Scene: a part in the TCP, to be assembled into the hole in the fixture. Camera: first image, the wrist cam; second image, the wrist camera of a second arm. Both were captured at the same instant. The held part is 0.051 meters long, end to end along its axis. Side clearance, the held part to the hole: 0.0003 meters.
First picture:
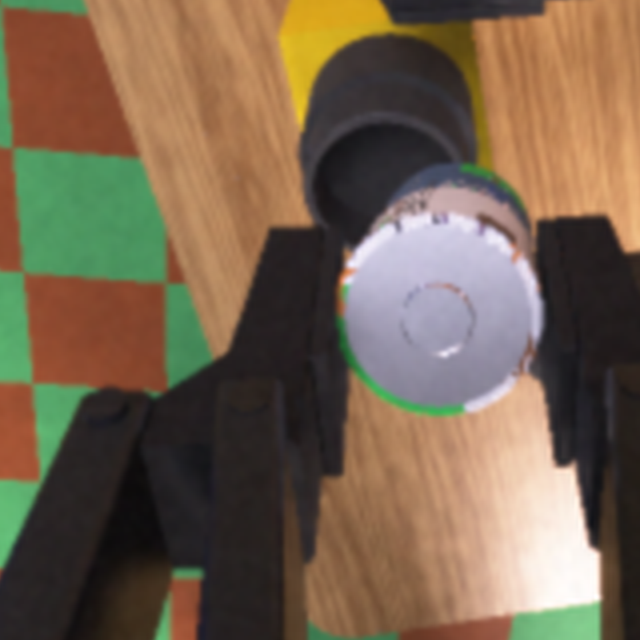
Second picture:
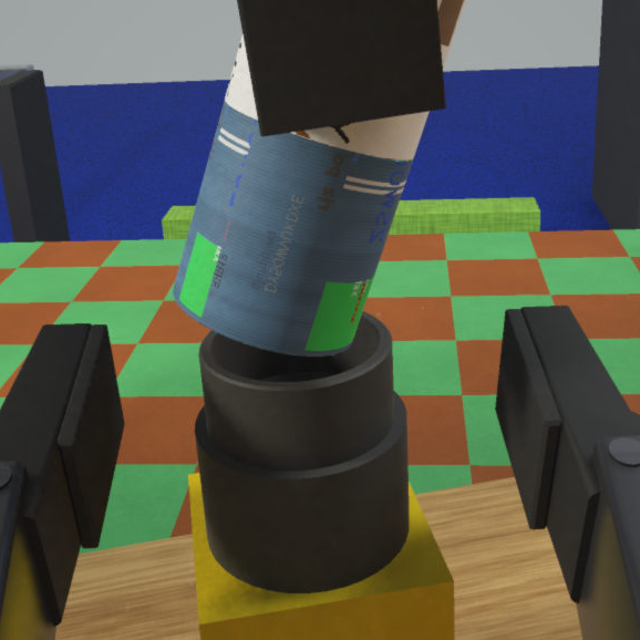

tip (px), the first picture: (457, 237)
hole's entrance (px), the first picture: (386, 189)
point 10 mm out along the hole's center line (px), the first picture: (385, 218)
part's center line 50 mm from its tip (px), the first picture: (437, 316)
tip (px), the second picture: (263, 315)
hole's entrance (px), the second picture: (295, 340)
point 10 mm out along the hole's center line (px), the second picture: (291, 281)
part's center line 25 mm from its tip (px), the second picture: (314, 145)
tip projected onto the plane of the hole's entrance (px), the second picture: (268, 380)
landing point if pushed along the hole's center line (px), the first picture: (455, 207)
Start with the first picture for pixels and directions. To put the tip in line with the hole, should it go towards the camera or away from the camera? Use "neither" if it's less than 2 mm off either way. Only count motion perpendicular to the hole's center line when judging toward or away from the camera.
towards
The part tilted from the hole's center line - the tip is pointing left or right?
right
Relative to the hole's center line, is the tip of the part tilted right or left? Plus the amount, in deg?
right, 5°
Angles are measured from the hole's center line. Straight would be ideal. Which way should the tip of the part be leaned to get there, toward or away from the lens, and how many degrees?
Toward the lens, 20°
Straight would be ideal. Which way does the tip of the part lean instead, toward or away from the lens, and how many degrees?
Away from the lens, 20°
